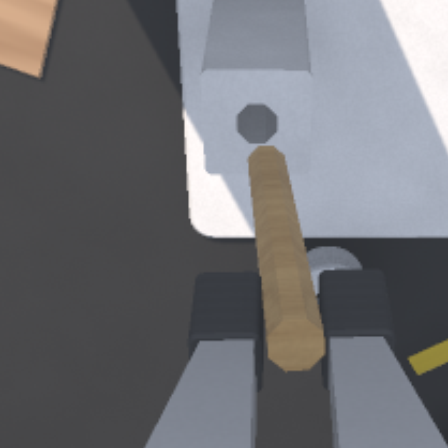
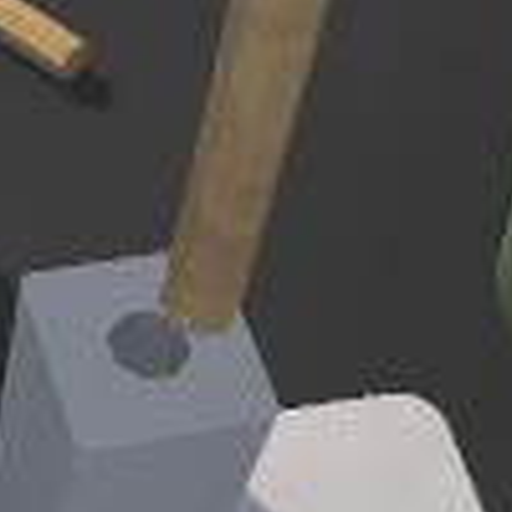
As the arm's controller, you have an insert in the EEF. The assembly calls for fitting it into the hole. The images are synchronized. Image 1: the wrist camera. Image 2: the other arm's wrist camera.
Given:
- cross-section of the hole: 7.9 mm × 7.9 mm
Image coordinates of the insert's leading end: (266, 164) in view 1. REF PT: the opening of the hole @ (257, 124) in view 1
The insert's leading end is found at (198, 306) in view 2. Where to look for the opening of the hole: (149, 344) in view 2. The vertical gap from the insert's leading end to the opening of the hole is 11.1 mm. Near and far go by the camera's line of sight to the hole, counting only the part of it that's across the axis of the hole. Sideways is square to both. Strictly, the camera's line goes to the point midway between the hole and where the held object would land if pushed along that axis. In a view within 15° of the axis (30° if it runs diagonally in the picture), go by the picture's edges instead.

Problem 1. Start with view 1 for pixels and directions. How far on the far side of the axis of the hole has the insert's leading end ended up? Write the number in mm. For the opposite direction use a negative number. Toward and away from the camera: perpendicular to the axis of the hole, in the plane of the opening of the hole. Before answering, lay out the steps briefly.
View 1: tip at (266, 164), hole at (257, 124)
View 2: tip at (198, 306), hole at (149, 344)
Let g be the gap along the axis, d the offset away from view 1's camera, and s the offset to the right in view 1
s ≈ 2.0 mm
In view 1 it looks 7.2 mm out along the axis: 0.36 g + 0.93 d - 0.01 s = 7.2
In view 2 it looks 4.7 mm out along the axis: 0.58 g - 0.71 d + 0.4 s = 4.7
Solving: g = 11.0 mm, d = 3.5 mm
So: 3.5
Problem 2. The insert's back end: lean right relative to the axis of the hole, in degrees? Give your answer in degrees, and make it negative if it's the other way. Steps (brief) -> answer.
Tip at (266, 164)
50 mm back along its center line: (282, 259)
If it were straight, that would be at (265, 299)
The difference has a component of 15.6 px right
At about 6.75 px/mm, that's 15.6 / 6.75 = 2.3 mm
Its back end leans asin(2.3 / 50) = 3° that way, so its tip points left
So: 3
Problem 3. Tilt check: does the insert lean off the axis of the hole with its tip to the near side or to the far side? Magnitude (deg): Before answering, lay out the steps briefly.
If it were straight, the insert would be seen about 23° from end-on
It's seen about 16° from end-on
Its back end leans 23 - 16 = 7° to the near side, so its tip points to the far side
So: Far side, 7°
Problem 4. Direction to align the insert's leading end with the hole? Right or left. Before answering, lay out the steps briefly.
Tip at (266, 164), hole at (257, 124)
Gap along the axis ≈ 11.1 mm
Pushed straight in, it lands at (266, 141)
Its miss has a component of 10.1 px right
Scale that way ≈ 5.09 px/mm
Offset = 10.1 / 5.09 = 2.0 mm
So: Left
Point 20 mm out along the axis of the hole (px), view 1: (255, 165)
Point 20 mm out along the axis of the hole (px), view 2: (184, 221)
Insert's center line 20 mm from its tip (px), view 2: (241, 148)
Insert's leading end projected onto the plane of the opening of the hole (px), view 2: (178, 371)
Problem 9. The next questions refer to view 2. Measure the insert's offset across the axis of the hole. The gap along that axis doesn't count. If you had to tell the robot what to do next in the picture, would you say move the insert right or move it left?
I'd say move it left.
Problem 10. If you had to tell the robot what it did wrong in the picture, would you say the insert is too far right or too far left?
I'd say it's too far right.
